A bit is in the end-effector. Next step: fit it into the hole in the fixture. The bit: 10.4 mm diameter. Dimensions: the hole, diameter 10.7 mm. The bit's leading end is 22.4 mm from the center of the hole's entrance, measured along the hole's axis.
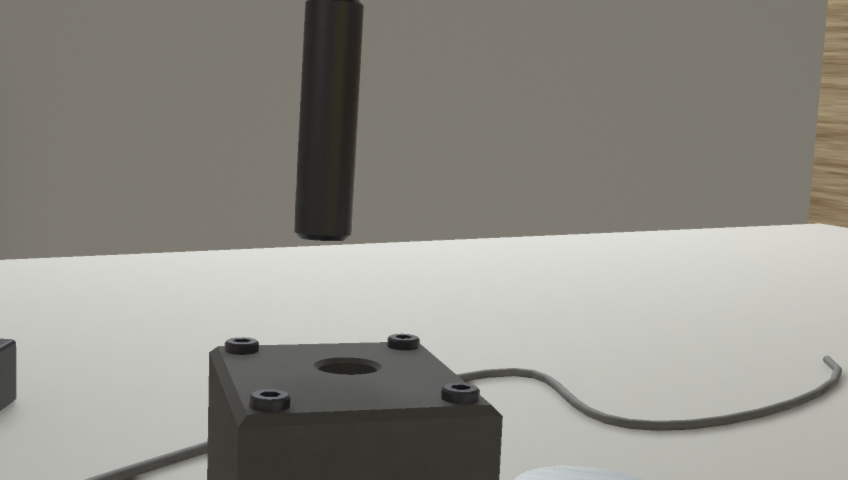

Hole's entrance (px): (347, 365)
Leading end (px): (322, 238)
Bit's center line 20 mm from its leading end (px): (328, 127)
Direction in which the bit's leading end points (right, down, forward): [-0.06, 1.00, 0.08]
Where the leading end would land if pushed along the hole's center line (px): (318, 360)
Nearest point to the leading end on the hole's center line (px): (352, 242)

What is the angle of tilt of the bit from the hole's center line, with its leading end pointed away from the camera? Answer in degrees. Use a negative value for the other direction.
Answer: -4

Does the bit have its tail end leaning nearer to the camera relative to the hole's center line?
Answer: No

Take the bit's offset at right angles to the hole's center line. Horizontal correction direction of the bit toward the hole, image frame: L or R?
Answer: R

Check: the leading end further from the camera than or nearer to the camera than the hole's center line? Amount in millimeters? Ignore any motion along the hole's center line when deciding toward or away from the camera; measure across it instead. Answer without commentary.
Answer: 3.2 mm further

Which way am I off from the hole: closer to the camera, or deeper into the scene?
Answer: Deeper into the scene.

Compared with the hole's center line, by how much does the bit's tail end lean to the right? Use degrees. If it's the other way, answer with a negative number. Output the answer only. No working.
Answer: +1
